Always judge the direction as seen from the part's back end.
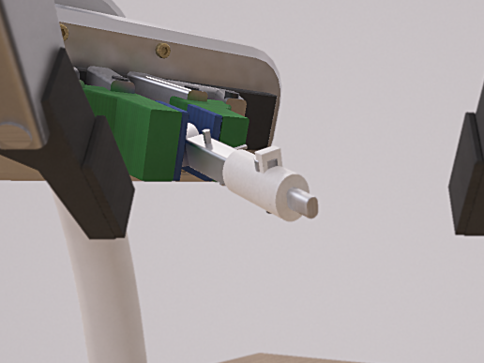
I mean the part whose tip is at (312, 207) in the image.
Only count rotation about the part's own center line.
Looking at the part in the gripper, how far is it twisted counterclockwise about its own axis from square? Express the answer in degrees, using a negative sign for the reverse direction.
-19.5
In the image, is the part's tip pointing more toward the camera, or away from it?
Toward
